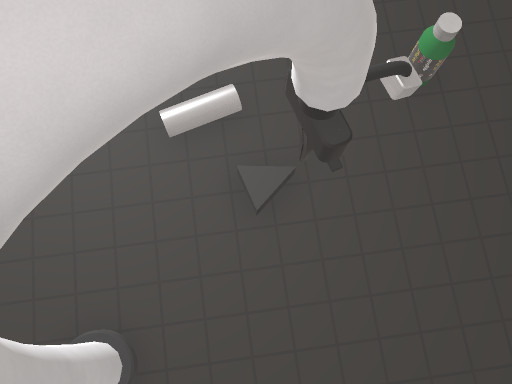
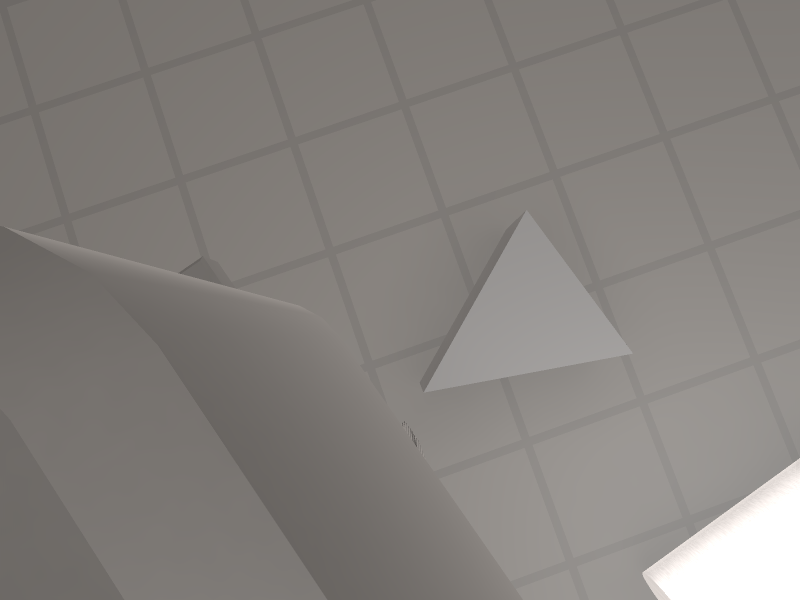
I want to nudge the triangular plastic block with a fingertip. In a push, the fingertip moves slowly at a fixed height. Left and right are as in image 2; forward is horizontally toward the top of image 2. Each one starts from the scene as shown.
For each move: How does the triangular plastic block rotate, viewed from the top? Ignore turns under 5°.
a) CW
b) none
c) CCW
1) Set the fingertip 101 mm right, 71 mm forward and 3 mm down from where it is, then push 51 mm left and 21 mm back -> b
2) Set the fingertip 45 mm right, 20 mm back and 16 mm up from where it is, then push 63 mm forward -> b
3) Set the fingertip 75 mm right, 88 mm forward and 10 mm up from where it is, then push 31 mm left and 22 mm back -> c
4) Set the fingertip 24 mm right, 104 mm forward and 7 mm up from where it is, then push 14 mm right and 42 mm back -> a
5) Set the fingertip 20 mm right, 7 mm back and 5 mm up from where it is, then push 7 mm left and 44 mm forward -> a
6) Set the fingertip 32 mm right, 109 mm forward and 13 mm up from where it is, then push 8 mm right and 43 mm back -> a
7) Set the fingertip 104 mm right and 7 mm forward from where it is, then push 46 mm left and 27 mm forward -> c
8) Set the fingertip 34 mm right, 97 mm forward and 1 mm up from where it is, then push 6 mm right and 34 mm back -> a
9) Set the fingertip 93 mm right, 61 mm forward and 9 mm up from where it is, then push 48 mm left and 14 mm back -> b
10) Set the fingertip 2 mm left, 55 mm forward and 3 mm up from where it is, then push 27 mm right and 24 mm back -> c
